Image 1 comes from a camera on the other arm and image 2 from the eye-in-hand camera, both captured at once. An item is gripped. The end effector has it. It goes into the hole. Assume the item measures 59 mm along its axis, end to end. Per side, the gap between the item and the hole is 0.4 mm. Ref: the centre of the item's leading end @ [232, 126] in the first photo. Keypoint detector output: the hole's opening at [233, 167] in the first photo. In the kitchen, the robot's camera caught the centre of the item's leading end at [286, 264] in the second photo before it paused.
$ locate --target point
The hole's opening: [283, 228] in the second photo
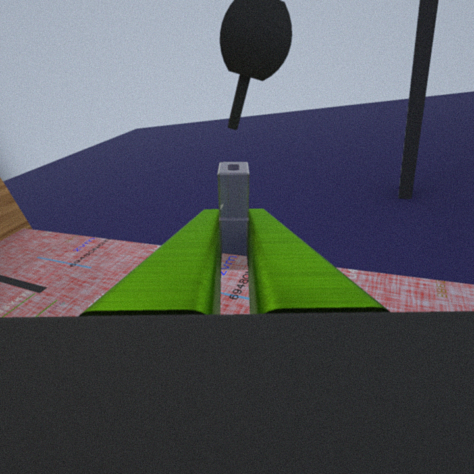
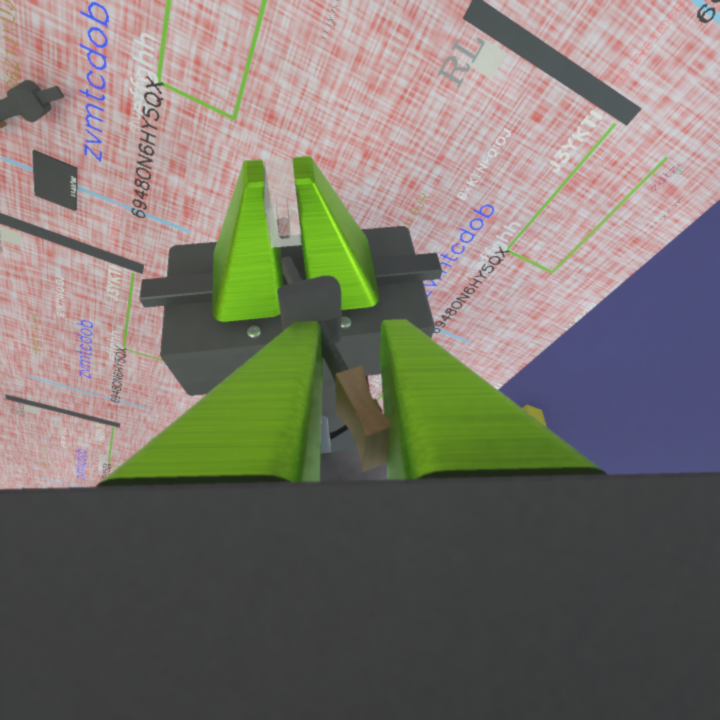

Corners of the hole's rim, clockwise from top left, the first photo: [228, 164], [239, 164], [239, 170], [227, 170]
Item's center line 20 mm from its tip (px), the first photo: [254, 35]
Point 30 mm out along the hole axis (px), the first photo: [232, 43]
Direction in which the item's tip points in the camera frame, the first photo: [-0.25, 0.79, 0.56]
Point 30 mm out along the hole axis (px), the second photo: [287, 294]
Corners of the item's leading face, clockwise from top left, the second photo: [280, 257], [290, 255], [292, 271], [283, 274]
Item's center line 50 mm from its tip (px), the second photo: [360, 414]
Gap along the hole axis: 11.8 mm
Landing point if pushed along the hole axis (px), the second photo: [285, 241]
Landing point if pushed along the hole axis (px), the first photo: [233, 171]
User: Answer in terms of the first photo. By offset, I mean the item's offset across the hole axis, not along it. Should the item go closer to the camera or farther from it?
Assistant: Farther
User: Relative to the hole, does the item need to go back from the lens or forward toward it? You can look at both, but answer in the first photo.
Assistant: Back from the lens, 4.0 mm.
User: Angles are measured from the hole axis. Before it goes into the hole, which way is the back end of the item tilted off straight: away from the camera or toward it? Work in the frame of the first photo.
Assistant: The back end is tilted 6° toward the camera.
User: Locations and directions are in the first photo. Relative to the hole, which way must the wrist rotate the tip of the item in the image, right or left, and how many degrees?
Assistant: Right, 15 degrees
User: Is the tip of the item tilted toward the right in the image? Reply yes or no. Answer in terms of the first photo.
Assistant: no
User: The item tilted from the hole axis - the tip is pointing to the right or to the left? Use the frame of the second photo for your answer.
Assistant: Left
